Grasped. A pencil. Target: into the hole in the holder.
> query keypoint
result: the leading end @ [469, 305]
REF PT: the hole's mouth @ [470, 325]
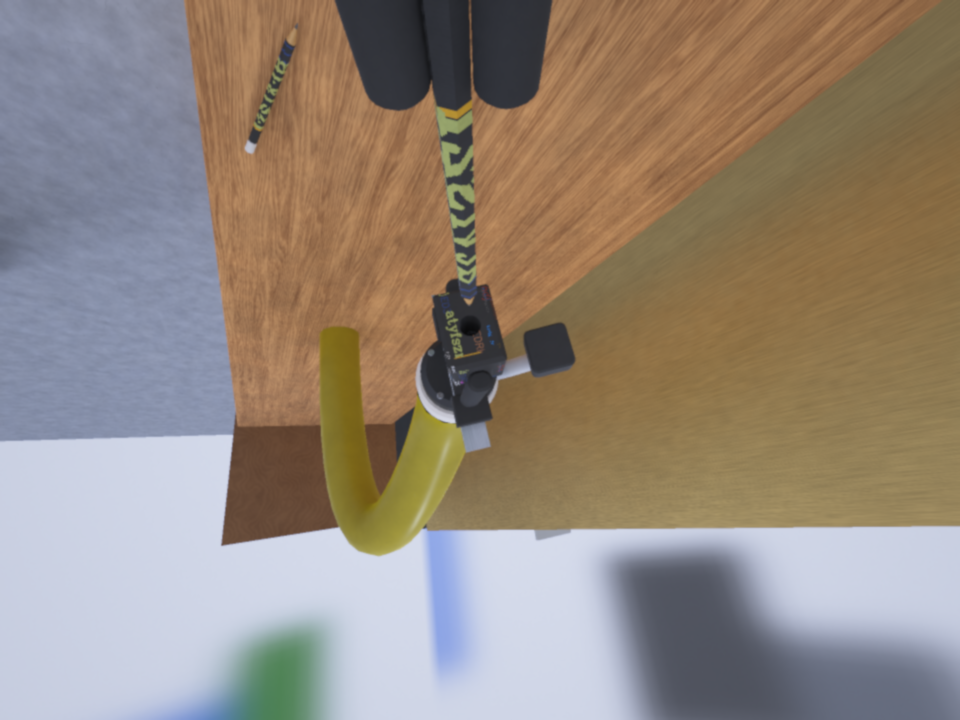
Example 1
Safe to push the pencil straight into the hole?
Yes. It's lined up and straight, so guide it straight in.
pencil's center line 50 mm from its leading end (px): [464, 244]
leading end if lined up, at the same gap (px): [468, 308]
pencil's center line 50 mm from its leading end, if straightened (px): [463, 244]
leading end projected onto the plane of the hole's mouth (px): [471, 323]
